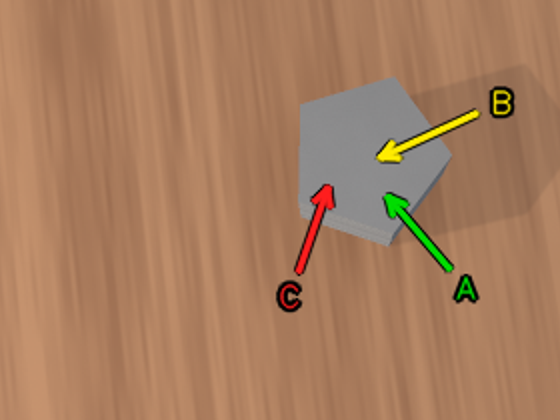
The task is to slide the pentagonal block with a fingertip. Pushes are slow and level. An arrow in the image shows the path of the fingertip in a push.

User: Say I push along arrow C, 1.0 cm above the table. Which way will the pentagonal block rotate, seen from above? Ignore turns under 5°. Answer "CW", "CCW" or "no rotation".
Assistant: CW
